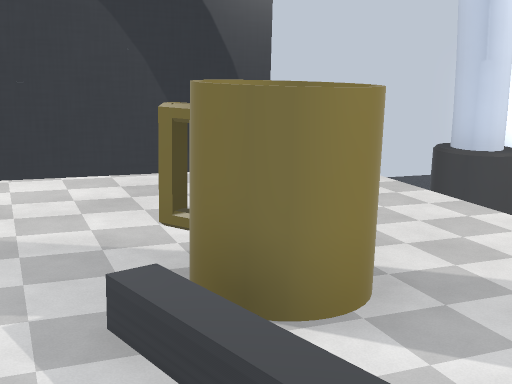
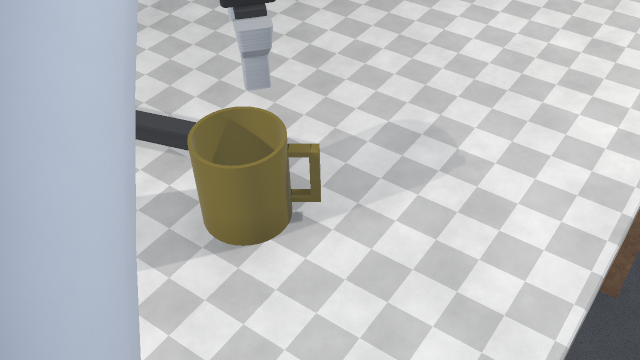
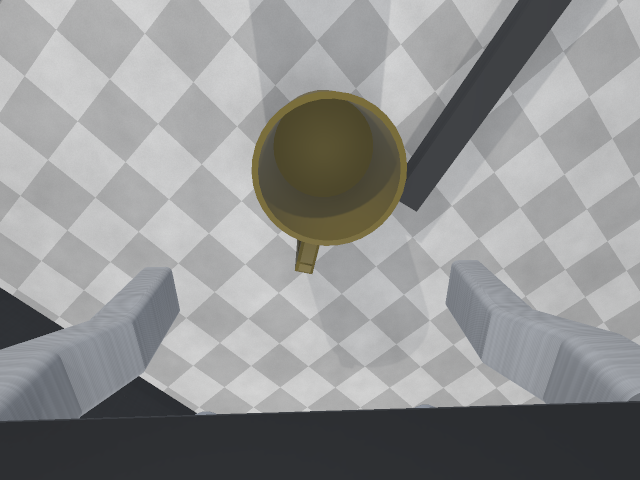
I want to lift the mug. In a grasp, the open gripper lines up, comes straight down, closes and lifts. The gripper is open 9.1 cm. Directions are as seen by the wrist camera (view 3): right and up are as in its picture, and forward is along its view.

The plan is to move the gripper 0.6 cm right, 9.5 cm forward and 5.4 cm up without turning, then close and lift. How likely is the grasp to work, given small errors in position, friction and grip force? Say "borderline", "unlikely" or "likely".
likely

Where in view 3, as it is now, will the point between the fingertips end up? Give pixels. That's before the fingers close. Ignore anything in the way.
(326, 177)

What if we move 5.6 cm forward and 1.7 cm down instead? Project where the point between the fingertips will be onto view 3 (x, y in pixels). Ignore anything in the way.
(315, 306)

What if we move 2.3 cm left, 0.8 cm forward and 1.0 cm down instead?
(249, 311)
